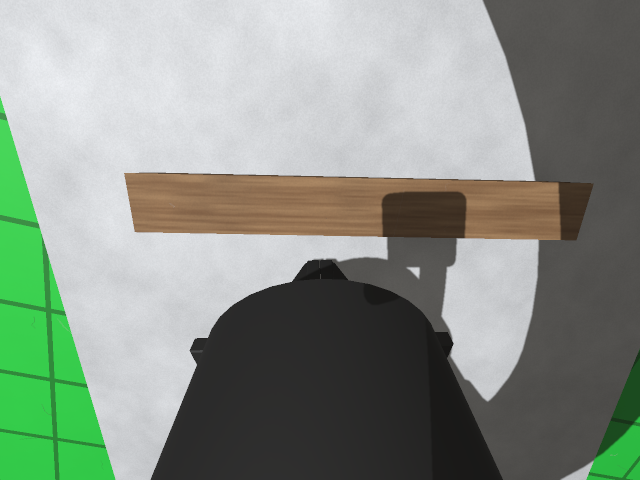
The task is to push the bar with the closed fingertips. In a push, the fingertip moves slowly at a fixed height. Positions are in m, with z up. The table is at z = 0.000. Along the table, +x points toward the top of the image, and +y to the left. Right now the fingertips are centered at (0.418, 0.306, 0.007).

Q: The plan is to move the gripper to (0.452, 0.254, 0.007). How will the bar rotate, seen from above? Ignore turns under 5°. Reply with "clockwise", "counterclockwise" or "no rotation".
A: counterclockwise

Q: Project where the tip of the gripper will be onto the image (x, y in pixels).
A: (417, 206)

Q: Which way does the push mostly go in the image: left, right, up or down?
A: right

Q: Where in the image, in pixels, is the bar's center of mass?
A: (356, 205)

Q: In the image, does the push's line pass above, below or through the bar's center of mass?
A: Below it
